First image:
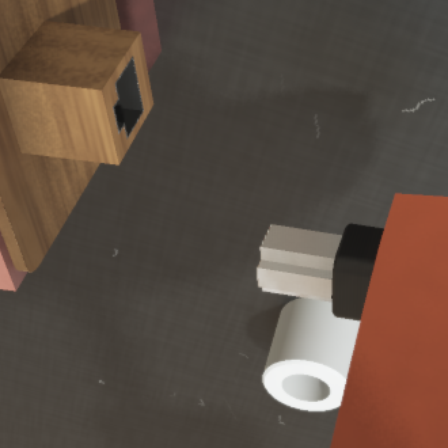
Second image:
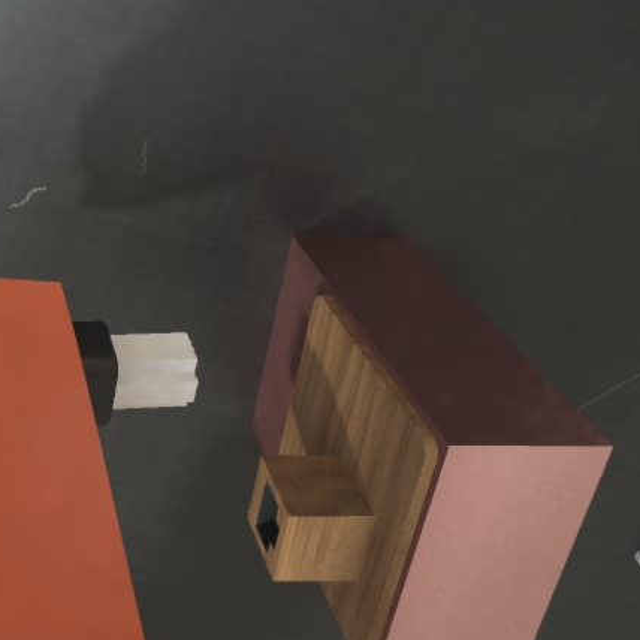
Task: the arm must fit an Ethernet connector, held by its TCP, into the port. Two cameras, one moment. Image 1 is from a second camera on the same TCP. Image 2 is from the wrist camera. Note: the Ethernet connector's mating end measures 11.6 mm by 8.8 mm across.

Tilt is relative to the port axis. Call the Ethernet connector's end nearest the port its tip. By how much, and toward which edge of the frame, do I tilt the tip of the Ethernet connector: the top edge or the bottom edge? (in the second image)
3° toward the bottom edge
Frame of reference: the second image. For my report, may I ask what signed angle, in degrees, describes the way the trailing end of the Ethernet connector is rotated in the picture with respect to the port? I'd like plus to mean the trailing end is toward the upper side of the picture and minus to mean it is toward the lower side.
-3°
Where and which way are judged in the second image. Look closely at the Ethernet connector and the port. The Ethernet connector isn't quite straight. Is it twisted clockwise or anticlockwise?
clockwise
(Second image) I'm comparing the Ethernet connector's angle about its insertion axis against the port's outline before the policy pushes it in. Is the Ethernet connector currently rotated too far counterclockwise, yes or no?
No.
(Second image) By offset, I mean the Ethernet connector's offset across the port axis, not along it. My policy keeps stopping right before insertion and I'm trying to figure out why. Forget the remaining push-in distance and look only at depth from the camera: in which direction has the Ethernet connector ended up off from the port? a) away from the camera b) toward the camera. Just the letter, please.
b
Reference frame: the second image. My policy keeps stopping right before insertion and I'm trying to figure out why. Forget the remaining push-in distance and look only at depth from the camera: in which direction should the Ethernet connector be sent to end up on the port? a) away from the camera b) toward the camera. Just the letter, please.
a
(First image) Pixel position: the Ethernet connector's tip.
(266, 257)
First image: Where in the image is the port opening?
(129, 97)
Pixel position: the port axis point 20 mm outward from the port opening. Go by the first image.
(243, 111)
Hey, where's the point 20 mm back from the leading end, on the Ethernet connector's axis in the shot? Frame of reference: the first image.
(364, 273)
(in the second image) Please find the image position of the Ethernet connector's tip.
(187, 369)
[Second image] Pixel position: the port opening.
(267, 516)
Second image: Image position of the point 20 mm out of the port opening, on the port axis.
(170, 516)
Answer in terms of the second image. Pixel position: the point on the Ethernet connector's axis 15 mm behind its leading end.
(107, 372)
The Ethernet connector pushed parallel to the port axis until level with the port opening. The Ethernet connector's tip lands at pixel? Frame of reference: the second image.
(305, 370)
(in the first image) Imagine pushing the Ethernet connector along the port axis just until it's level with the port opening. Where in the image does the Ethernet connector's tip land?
(155, 243)
